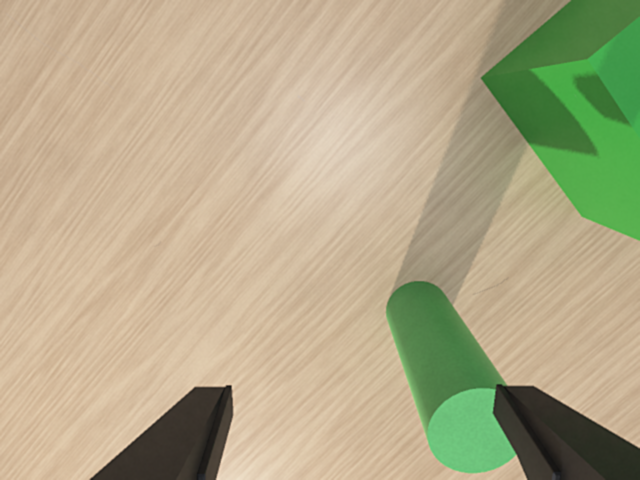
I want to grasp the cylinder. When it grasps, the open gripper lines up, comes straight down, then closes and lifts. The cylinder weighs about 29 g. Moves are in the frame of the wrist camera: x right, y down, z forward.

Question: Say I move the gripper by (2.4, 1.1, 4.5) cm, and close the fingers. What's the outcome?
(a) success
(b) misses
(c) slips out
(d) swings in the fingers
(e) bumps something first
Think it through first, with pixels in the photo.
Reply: Open fingertips: (339, 384) and (517, 383)
Their height above the table: 4.0 cm
Way in: clear.
The fingers overlap it by 3.0 cm from their tips.
Width at the pads: 2.3 cm
Once gripped, the pads press on it about 15° from head-on.
Weight: about 29 g
Center of mass: (440, 357), 0.7 cm horizontally from the middle of where it's gripped
The pads can hold that.
Answer: a
